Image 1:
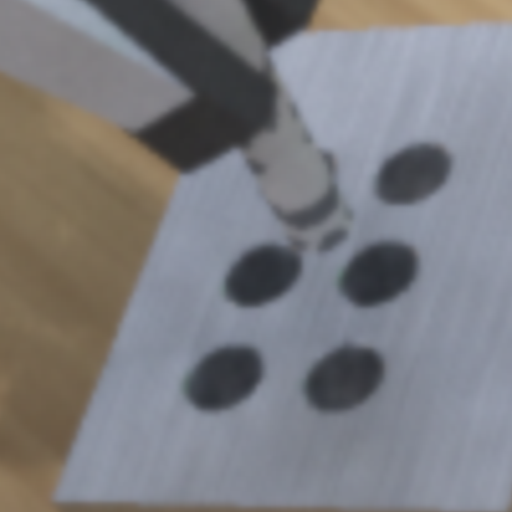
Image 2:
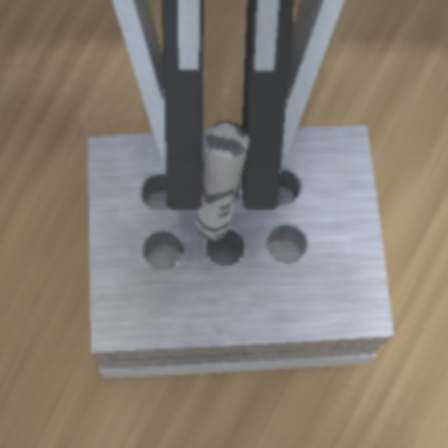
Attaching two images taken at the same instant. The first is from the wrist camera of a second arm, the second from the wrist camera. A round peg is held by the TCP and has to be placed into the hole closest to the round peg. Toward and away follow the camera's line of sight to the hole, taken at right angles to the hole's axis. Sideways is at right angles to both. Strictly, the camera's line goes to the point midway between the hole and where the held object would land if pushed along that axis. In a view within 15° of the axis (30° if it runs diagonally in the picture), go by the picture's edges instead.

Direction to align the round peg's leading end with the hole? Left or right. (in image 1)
right
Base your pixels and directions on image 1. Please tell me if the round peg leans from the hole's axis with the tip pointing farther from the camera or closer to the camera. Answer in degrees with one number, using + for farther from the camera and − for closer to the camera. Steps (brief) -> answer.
Tip at [325, 234]
20 mm back along its center line: [232, 62]
If it were straight, that would be at [234, 69]
The difference has a component of 7.7 px farther from the camera
At about 8.22 px/mm, that's 7.7 / 8.22 = 0.9 mm
Its tail end leans asin(0.9 / 20) = 3° that way, so its tip points closer to the camera
So: -3
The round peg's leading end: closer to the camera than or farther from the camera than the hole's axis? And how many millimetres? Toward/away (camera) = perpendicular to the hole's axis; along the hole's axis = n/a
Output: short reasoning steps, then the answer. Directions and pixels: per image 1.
Image 1: tip at [325, 234], hole at [378, 271]
Image 2: tip at [213, 224], hole at [225, 245]
Let g be the gap along the axis, d the offset away from image 1's camera, and s the offset to the right in image 1
s ≈ -2.4 mm
In image 1 it looks 4.8 mm out along the axis: 0.72 g + 0.7 d = 4.8
In image 2 it looks -2.5 mm across the axis (right is positive): 0.68 d + 0.73 s = -2.5
Solving: g = 7.7 mm, d = -1.1 mm
So: 1.1 mm closer
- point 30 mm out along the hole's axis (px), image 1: [246, 26]
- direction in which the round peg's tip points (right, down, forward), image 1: [0.35, 0.64, 0.68]
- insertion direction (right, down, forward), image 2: [-0.01, 0.24, 0.97]
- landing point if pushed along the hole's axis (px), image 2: [212, 239]
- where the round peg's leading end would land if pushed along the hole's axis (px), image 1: [356, 293]
